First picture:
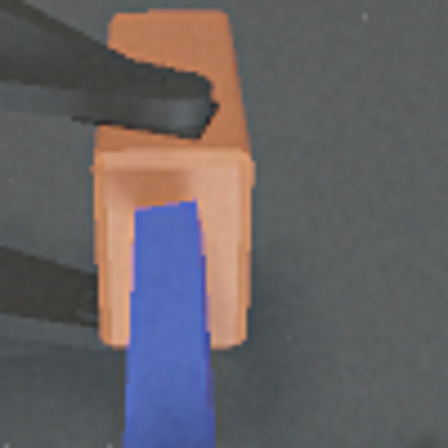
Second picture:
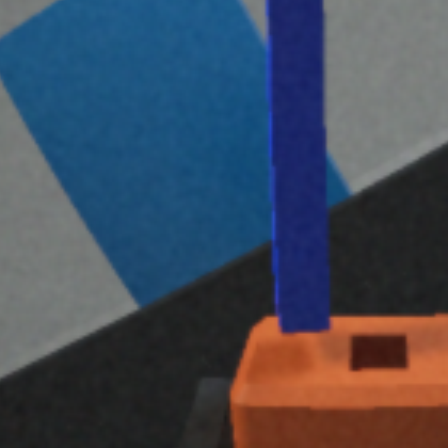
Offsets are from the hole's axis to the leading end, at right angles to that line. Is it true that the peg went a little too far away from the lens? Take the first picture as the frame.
No

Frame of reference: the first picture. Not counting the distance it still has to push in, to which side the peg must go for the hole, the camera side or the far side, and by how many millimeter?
To the far side, 10 mm.

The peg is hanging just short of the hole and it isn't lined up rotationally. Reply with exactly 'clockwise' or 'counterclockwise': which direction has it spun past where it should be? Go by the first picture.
counterclockwise

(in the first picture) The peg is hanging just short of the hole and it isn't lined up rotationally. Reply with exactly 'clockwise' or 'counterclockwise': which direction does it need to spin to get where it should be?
clockwise
